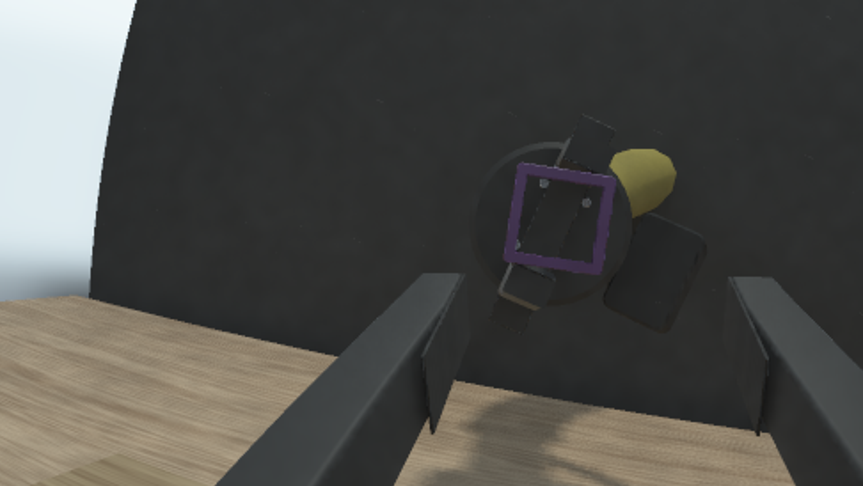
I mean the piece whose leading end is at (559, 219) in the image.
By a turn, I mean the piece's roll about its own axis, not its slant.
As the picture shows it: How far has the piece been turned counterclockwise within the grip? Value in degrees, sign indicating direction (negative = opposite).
16
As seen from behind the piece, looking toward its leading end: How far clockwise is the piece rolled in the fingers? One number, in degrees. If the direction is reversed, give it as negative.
16
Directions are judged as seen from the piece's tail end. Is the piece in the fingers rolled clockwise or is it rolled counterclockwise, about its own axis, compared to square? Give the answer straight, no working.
clockwise
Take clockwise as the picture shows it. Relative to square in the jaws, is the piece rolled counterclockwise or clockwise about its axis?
counterclockwise
